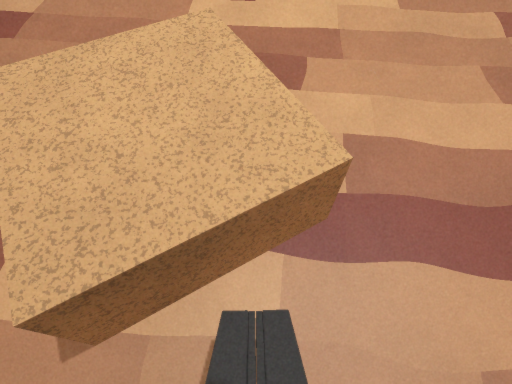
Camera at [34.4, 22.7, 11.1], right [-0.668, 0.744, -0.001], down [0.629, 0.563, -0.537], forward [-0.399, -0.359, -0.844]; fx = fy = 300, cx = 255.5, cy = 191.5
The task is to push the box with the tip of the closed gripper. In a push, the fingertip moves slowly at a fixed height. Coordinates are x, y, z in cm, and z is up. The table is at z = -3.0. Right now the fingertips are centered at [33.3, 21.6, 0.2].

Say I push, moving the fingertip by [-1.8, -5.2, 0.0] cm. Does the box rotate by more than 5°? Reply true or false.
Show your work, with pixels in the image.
The push goes from [255, 327] to [192, 203].
In the image, it goes mostly up.
The center of mass is at [162, 148]. Projected to the push's height, it's at [158, 140].
The push's line passes through the center of mass.
Pushing up, through the center of mass, slides it with almost no turn.
Answer: false

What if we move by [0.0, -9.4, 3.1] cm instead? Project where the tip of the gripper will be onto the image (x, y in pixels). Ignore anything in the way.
[60, 123]

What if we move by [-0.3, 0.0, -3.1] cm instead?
[260, 333]

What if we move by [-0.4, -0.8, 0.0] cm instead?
[247, 301]
